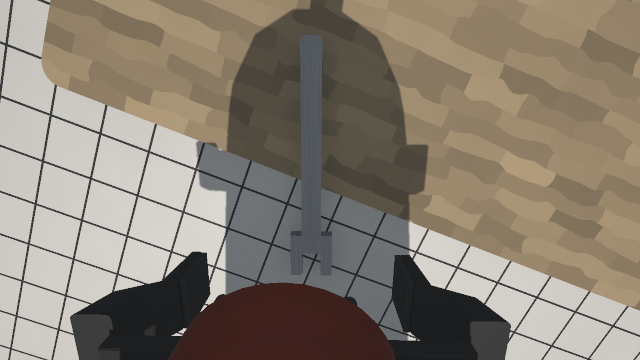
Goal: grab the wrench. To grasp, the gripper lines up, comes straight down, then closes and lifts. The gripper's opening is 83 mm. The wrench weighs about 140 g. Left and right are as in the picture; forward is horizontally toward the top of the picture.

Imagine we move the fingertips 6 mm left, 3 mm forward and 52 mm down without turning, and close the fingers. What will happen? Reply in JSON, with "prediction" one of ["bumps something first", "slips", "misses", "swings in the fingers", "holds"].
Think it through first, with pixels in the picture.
Open fingertips: (229, 222) and (364, 224)
Their height above the table: 28 mm
Way in: clear.
Between the pads: nothing. They close 20 mm short of it.
Answer: {"prediction": "misses"}
